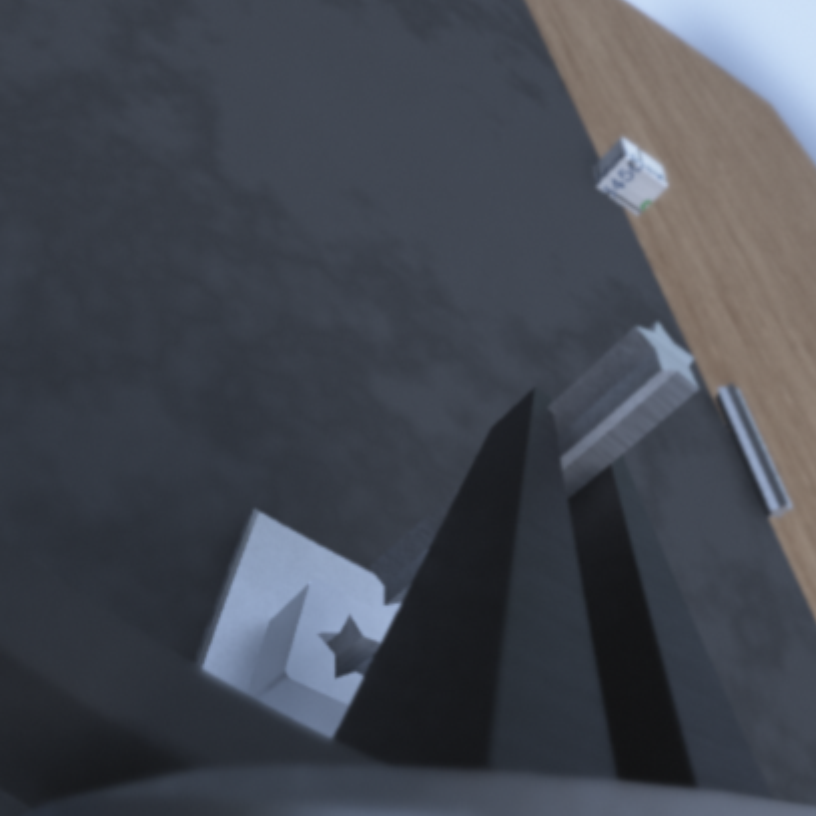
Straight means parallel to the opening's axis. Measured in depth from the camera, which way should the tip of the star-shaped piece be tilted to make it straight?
Away from the camera
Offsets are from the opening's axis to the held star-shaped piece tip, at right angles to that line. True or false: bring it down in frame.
True
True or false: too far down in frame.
False
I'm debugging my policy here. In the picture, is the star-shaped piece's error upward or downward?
Upward
